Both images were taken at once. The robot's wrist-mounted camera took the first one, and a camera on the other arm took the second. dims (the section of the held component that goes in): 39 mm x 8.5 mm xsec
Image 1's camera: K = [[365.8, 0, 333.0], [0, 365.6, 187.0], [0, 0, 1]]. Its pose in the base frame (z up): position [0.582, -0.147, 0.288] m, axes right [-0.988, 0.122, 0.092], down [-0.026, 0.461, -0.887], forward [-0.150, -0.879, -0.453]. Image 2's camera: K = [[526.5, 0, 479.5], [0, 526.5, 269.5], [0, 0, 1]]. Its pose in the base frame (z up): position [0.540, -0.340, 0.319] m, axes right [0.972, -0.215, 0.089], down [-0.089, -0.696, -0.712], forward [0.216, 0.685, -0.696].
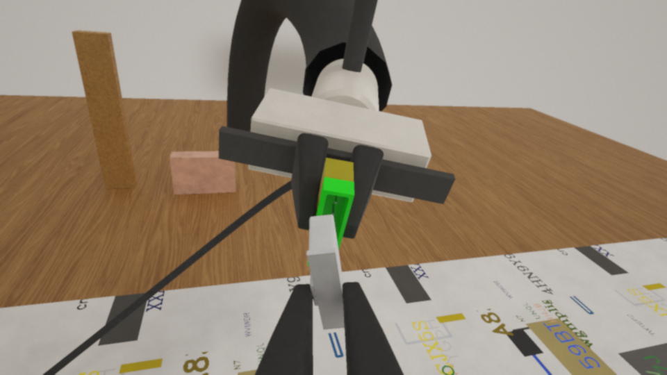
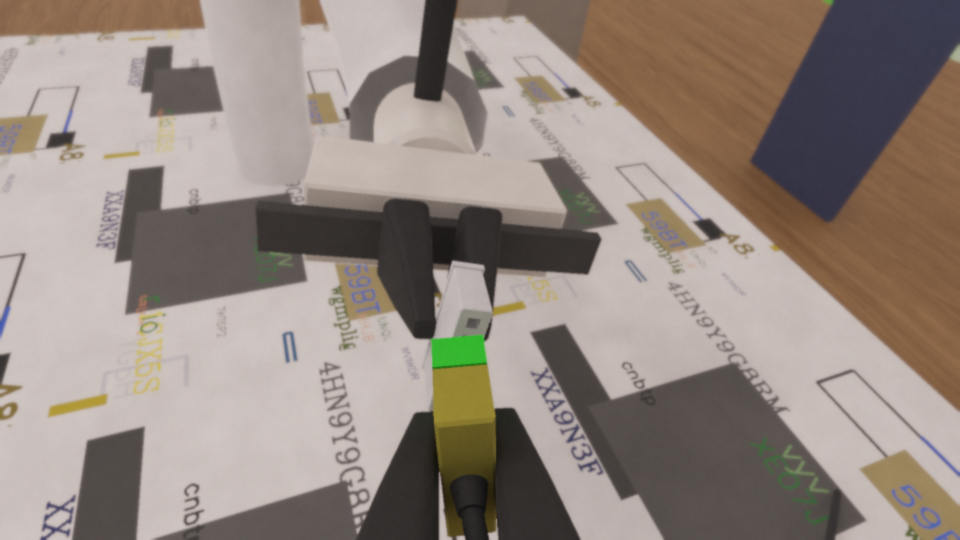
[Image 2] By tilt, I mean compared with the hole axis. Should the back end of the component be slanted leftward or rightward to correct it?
It should be slanted rightward.
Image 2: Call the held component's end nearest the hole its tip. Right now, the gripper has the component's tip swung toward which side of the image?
Right
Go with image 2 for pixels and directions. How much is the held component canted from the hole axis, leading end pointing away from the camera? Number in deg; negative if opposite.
0
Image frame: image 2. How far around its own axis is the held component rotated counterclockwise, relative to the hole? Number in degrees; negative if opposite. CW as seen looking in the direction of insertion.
+17
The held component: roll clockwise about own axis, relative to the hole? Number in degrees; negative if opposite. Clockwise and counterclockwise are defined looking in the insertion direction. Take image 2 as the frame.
-17
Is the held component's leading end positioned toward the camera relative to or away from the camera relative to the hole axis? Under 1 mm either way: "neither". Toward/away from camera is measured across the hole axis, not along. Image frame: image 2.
neither
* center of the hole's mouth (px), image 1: [328, 232]
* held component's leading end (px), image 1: [327, 253]
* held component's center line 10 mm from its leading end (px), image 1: [328, 273]
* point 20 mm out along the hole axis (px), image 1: [327, 270]
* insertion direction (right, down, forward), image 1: [0.02, -0.59, 0.81]
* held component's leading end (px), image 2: [458, 365]
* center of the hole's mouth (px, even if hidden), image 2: [461, 398]
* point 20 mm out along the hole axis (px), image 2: [456, 343]
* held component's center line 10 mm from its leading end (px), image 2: [454, 339]
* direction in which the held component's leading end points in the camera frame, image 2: [0.15, 0.58, -0.80]
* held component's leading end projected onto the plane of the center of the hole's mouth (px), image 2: [461, 398]
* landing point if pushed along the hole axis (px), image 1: [328, 232]
